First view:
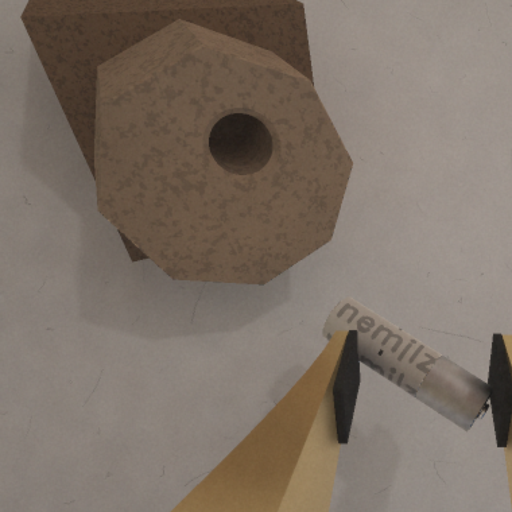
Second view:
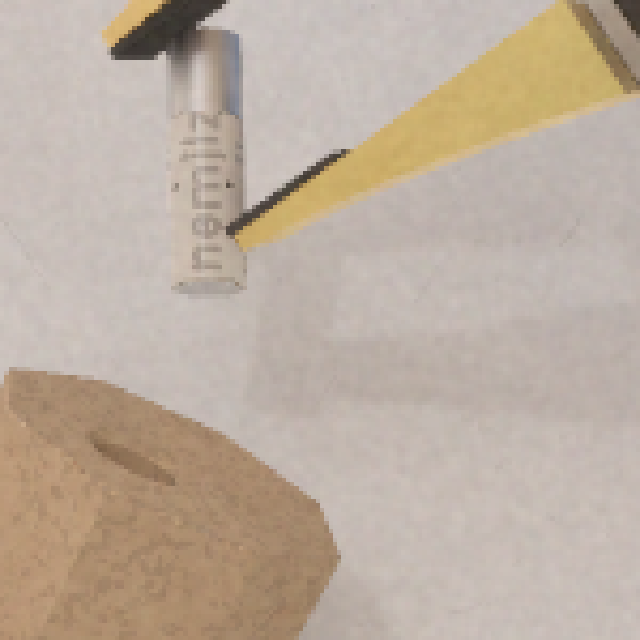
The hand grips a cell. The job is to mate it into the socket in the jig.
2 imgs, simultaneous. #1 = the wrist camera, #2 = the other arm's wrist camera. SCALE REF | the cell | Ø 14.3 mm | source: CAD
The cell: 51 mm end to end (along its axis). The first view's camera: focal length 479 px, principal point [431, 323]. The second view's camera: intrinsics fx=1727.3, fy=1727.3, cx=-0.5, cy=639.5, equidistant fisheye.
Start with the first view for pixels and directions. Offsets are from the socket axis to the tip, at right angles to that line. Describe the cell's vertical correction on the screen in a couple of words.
Move it up

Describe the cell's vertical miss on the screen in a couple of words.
Too far down

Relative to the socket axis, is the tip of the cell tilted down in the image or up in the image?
Up

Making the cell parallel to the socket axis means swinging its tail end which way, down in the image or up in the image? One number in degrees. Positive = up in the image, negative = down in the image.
16.2

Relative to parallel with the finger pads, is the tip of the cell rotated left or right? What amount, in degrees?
57.9 deg left
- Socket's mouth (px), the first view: [243, 147]
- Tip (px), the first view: [336, 317]
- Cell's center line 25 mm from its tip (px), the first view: [406, 362]
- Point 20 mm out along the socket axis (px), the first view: [263, 176]
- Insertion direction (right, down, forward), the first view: [-0.49, -0.57, 0.66]
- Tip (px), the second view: [208, 289]
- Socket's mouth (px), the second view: [138, 457]
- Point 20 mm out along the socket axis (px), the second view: [191, 349]
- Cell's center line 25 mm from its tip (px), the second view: [206, 161]
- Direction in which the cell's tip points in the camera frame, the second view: [-0.01, 1.00, -0.03]
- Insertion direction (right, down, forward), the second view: [-0.40, 0.83, 0.40]
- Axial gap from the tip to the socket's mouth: 22.1 mm
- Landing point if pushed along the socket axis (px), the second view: [157, 392]
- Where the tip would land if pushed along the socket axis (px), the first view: [312, 278]

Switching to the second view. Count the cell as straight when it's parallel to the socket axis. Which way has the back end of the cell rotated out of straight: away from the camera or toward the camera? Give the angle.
Away from the camera, 24.3°

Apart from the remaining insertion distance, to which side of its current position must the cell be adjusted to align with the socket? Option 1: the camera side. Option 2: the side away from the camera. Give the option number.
1

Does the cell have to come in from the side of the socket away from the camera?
Yes
